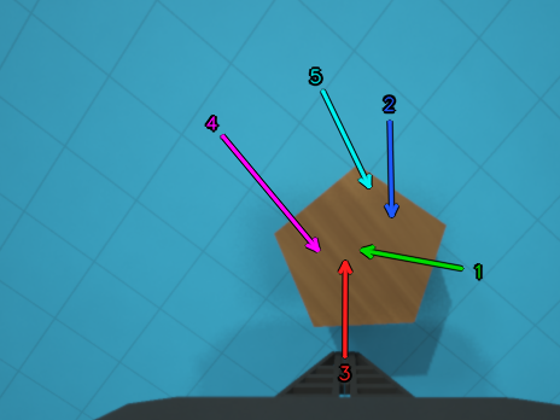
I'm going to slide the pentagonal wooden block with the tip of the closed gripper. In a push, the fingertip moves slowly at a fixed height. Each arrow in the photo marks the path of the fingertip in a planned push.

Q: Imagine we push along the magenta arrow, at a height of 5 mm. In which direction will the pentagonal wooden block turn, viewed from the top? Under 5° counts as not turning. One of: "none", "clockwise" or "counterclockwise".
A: counterclockwise
